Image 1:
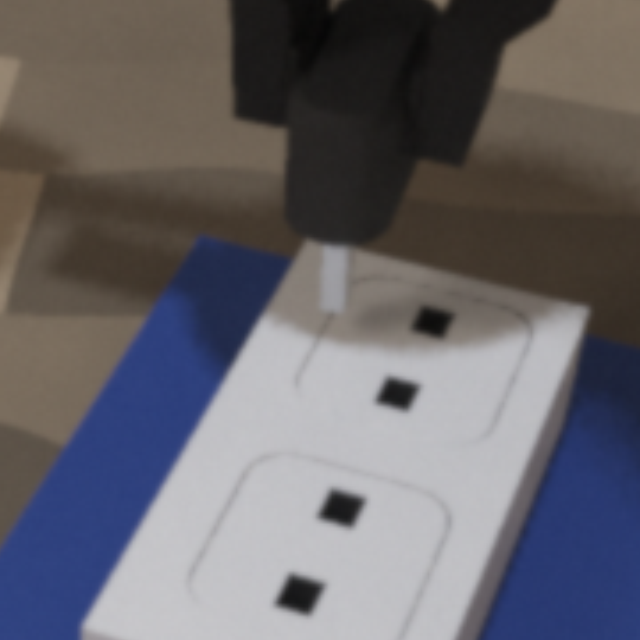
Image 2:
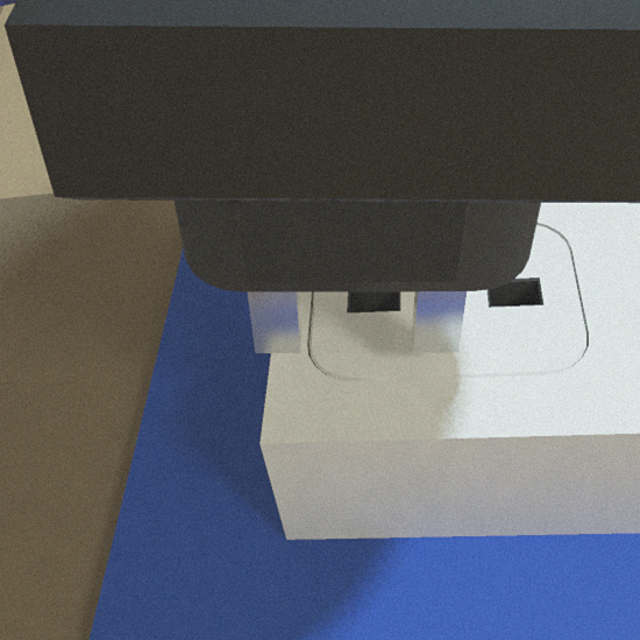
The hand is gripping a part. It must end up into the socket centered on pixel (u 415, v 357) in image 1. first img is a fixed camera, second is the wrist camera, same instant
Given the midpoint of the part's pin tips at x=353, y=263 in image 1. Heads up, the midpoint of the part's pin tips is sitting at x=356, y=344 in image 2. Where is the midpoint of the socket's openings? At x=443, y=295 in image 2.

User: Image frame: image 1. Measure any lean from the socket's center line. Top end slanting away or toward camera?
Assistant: toward

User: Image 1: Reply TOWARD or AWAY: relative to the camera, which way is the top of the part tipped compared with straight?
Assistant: TOWARD

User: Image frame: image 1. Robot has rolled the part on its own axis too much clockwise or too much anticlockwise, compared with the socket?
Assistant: anticlockwise

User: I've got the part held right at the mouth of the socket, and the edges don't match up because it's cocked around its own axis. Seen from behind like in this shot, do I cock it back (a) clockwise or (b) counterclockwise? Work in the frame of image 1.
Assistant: a

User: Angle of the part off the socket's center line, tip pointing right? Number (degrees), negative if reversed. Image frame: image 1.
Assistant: 4

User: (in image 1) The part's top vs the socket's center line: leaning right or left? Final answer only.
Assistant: left

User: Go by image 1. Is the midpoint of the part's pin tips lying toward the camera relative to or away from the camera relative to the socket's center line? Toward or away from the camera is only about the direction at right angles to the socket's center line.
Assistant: away

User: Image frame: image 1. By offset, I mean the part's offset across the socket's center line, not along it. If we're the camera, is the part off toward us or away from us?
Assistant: away from us

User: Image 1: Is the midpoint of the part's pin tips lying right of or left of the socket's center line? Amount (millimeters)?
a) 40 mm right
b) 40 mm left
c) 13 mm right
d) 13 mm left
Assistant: d

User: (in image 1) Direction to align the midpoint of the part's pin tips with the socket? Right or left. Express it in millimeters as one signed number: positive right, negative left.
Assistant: 13

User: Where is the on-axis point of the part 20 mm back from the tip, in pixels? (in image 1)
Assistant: x=359, y=172

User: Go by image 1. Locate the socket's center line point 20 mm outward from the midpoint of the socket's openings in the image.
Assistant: x=432, y=262

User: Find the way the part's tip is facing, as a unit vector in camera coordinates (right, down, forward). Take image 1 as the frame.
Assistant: [0.08, 0.72, 0.69]

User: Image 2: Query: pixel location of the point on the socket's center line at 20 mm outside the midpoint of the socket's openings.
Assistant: x=441, y=195

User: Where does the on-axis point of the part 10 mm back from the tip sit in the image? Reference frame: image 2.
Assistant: x=357, y=296

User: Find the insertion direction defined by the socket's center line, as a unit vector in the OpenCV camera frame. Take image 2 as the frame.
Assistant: [0.09, 0.69, 0.72]

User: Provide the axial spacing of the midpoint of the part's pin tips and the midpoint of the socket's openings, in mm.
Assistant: 7 mm

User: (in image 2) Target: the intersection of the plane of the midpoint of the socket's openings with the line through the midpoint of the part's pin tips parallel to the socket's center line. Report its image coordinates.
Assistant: x=360, y=374

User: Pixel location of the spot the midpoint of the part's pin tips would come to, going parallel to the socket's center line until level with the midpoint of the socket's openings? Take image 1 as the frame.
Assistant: x=349, y=294

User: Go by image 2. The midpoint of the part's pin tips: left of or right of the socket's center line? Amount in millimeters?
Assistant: left, 13 mm

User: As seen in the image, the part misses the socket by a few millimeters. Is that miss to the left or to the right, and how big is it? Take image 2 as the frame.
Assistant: To the left, 13 mm

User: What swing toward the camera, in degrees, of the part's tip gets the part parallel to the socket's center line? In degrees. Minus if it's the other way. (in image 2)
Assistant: 3

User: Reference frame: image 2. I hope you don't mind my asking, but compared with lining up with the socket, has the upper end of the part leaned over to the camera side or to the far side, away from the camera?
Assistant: Camera side
